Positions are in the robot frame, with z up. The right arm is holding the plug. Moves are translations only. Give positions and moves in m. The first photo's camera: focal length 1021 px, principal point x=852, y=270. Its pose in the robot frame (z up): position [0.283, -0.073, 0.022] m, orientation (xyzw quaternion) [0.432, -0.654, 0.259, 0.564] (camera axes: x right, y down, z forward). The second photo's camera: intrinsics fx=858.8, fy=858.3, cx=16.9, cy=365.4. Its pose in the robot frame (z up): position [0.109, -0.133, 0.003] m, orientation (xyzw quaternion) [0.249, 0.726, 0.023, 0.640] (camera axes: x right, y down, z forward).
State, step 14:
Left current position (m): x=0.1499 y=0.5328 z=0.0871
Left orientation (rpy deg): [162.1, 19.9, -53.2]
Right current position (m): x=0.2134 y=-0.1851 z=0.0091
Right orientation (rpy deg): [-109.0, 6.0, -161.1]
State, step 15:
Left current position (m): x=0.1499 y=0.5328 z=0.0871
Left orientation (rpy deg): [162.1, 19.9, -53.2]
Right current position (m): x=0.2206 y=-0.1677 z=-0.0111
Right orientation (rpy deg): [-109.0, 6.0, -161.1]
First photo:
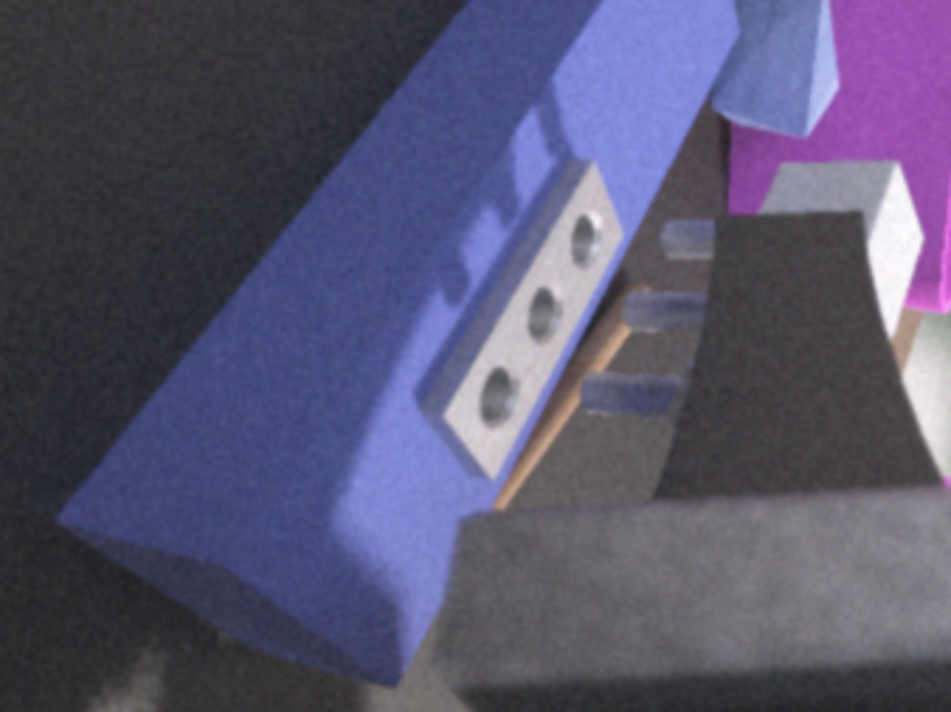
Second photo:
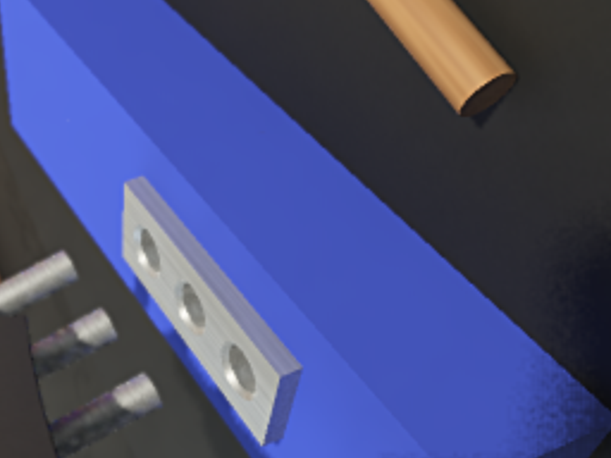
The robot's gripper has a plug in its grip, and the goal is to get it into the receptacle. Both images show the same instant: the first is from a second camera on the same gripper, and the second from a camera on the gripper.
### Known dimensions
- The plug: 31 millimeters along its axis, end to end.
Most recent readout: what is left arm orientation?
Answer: [162.1, 19.9, -53.2]
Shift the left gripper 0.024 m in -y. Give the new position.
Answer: x=0.1499 y=0.5088 z=0.0871
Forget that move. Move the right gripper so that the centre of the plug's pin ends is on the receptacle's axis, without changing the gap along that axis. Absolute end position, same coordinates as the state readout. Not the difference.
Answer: x=0.2196 y=-0.1655 z=-0.0111
